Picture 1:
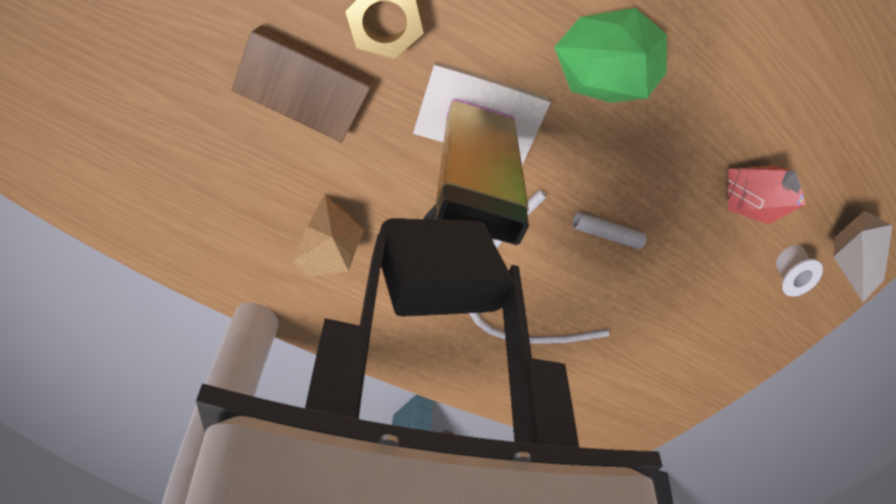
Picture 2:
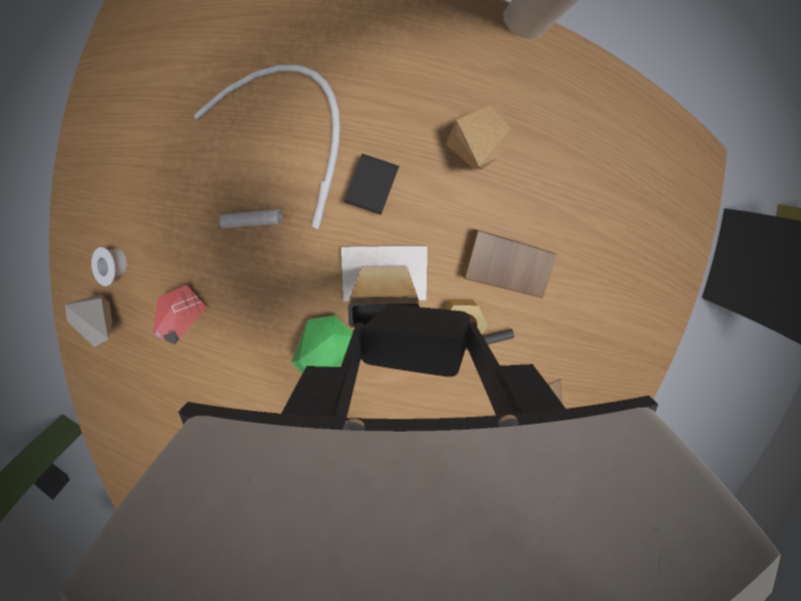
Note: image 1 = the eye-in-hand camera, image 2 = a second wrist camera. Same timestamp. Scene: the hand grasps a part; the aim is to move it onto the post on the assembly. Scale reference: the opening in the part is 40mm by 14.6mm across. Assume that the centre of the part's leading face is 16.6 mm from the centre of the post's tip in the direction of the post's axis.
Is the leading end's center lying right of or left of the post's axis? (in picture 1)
left
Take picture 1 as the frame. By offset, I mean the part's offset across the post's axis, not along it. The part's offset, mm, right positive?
-20.7 mm
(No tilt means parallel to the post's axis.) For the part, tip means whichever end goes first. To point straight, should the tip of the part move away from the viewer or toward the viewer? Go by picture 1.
away
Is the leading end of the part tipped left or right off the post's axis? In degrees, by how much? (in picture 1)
left, 20 degrees
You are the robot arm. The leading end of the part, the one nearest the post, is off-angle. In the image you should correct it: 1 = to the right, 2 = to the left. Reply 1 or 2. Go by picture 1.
1
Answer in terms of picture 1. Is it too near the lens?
Yes
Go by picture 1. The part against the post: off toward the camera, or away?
toward the camera
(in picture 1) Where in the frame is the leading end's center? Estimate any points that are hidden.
(431, 236)
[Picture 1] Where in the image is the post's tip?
(482, 223)
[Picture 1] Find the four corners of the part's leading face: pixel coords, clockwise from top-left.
(382, 217), (487, 220), (473, 253), (373, 252)
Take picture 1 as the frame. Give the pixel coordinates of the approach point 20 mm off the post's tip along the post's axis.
(483, 254)
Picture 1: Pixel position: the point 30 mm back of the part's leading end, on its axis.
(454, 293)
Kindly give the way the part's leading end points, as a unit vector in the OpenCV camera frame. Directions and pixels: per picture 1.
[-0.29, -0.69, 0.66]
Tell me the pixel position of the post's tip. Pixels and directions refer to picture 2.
(383, 315)
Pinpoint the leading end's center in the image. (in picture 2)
(426, 324)
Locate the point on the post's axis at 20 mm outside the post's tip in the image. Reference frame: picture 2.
(383, 329)
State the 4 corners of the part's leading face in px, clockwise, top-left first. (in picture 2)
(385, 303), (471, 311), (468, 345), (385, 335)
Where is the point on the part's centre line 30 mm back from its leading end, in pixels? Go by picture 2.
(409, 349)
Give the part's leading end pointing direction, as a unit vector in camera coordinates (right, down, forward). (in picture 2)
[0.31, -0.29, 0.91]
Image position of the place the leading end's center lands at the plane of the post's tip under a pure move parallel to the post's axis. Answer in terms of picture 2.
(422, 313)
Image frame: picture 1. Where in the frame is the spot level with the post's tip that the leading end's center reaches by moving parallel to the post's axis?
(434, 211)
